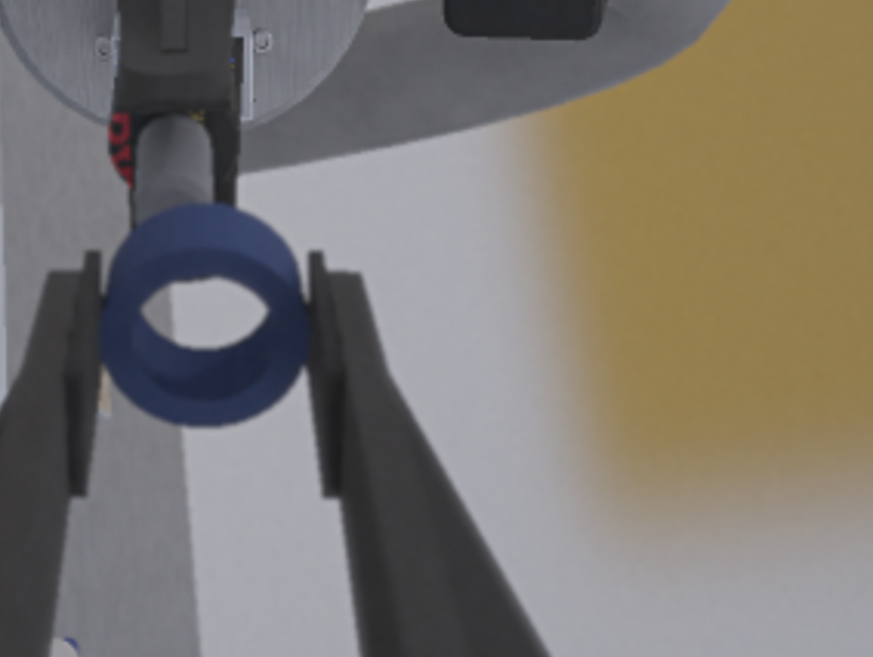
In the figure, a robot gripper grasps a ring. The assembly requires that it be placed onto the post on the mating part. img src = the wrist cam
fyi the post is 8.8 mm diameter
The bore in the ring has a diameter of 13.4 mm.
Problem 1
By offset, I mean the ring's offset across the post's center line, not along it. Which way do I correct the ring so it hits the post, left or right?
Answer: left

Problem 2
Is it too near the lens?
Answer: No

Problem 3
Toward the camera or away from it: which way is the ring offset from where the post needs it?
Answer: Away
